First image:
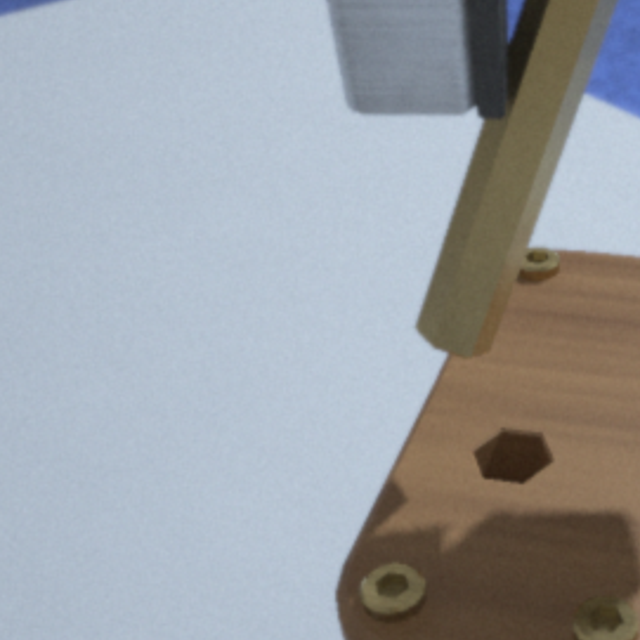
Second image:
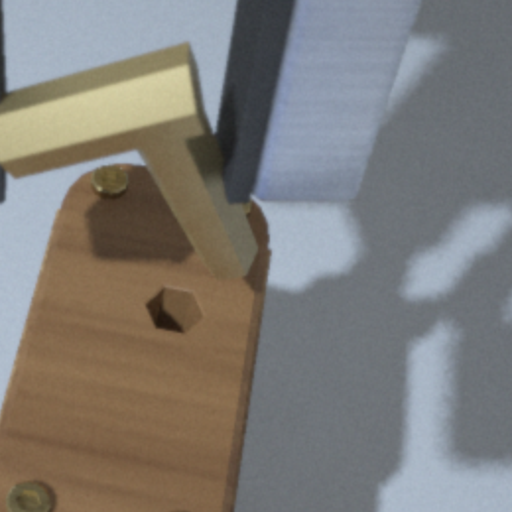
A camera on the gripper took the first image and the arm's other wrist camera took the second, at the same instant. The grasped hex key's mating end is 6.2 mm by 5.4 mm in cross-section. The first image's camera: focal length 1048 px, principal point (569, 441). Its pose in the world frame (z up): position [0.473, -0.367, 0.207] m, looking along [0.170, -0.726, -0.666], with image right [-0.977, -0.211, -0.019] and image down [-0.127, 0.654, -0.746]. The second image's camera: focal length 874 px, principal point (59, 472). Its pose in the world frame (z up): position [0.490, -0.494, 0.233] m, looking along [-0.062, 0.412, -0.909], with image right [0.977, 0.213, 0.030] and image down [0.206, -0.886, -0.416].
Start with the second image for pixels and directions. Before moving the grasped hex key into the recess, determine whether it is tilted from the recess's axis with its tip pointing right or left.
right
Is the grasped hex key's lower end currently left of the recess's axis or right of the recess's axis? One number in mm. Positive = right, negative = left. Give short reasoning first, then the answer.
Tip at (229, 255), recess at (174, 308)
Gap along the axis ≈ 11.2 mm
Pushed straight in, it lands at (210, 315)
Its miss has a component of 35.9 px right
Scale that way ≈ 8.38 px/mm
Offset = 35.9 / 8.38 = 4.3 mm
=> 4.3
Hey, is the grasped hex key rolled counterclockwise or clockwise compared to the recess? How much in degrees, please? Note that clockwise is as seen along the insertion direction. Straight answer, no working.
counterclockwise, 13 deg
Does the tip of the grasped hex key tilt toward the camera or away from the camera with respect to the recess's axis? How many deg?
away, 24 deg
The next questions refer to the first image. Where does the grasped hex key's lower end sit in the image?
(450, 343)
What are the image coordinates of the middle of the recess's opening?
(511, 454)
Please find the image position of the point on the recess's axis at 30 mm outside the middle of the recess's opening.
(486, 121)
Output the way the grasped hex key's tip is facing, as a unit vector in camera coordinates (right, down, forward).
[-0.35, 0.86, 0.37]
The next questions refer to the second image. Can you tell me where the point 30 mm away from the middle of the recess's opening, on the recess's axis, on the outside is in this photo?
(225, 111)
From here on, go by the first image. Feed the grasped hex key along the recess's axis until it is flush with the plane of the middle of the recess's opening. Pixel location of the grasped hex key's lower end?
(463, 449)
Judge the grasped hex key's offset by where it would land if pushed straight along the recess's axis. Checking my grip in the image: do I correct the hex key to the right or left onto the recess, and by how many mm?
Right, 4.1 mm
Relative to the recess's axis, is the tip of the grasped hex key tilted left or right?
left
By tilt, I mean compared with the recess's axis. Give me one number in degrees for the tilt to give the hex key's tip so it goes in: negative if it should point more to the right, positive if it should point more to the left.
-24°
